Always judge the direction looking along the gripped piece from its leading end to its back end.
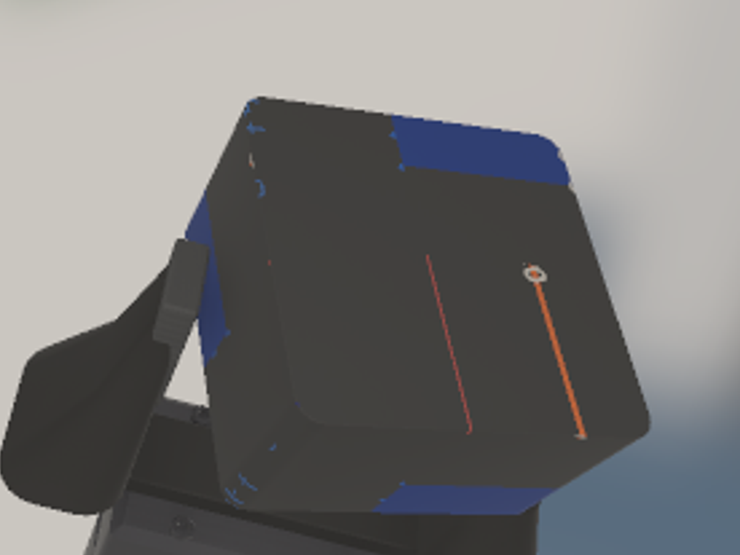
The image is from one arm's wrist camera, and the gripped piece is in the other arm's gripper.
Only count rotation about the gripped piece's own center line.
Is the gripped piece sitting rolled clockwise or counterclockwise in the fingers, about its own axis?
counterclockwise
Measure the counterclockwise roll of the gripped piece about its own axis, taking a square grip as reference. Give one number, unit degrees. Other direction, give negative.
+16
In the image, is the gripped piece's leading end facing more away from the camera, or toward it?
toward
